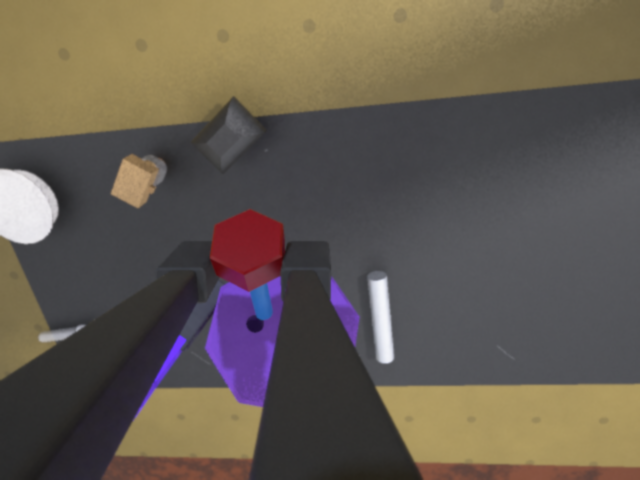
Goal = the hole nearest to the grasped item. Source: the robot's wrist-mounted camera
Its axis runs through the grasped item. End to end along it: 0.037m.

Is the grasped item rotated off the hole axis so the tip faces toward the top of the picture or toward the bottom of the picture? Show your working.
Tip at [264, 312]
30 mm back along its center line: [250, 255]
If it were straight, that would be at [275, 291]
The difference has a component of 36.4 px toward the top of the picture
At about 4.21 px/mm, that's 36.4 / 4.21 = 8.6 mm
Its tail end leans asin(8.6 / 30) = 17° that way, so its tip points toward the bottom of the picture
Answer: down

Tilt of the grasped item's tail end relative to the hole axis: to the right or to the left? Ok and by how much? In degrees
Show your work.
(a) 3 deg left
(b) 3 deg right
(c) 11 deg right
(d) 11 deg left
Tip at [264, 312]
30 mm back along its center line: [250, 255]
If it were straight, that would be at [275, 291]
The difference has a component of 25.1 px to the left
At about 4.35 px/mm, that's 25.1 / 4.35 = 5.8 mm
Its tail end leans asin(5.8 / 30) = 11° that way, so its tip points to the right
Answer: d

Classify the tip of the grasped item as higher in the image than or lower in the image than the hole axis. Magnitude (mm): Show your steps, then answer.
Tip at [264, 312], hole at [255, 323]
Gap along the axis ≈ 3.7 mm
Pushed straight in, it lands at [263, 314]
Its miss has a component of 10.0 px toward the top of the picture
Scale that way ≈ 3.39 px/mm
Offset = 10.0 / 3.39 = 2.9 mm
Answer: 2.9 mm higher
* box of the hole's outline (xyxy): [246, 314, 264, 332]
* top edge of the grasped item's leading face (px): [264, 304]
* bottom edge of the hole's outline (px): [254, 332]
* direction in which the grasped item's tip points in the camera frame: [0.00, 0.57, 0.82]
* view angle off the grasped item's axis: 27 deg
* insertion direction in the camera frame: [-0.20, 0.31, 0.93]
